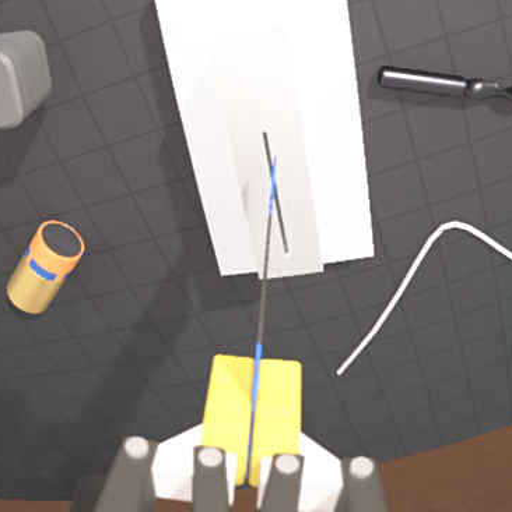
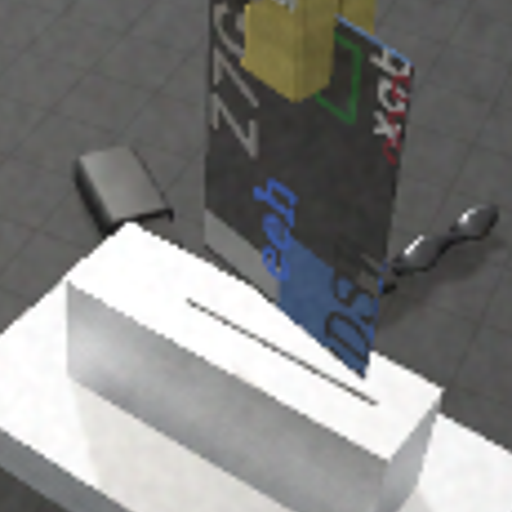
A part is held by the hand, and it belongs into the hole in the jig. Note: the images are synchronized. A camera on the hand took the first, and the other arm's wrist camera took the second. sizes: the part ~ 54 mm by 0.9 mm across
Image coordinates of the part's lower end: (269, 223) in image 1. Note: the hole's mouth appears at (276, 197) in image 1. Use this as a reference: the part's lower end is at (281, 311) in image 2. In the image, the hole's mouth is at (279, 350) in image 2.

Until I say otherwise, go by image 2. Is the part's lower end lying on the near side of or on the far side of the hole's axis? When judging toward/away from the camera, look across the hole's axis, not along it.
Near side
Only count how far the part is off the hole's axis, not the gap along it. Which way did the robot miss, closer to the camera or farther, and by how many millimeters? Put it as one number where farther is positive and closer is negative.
-3 mm
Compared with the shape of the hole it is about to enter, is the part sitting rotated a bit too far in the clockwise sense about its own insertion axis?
Yes
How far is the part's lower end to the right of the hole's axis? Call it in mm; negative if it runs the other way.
-1
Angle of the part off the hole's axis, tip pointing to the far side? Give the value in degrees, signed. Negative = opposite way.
2
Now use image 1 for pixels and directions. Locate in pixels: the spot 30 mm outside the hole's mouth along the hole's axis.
(276, 243)
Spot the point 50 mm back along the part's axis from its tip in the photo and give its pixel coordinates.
(260, 319)
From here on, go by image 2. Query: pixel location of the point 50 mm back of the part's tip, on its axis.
(295, 143)
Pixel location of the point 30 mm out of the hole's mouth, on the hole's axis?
(290, 259)
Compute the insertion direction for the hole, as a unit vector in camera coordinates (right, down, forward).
[-0.01, 0.72, 0.69]
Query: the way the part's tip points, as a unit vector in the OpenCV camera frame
[0.02, 0.71, 0.71]
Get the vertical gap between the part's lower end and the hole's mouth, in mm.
16 mm
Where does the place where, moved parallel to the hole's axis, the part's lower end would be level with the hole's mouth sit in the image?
(275, 358)
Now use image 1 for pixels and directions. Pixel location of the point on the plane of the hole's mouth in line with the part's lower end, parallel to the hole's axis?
(269, 200)
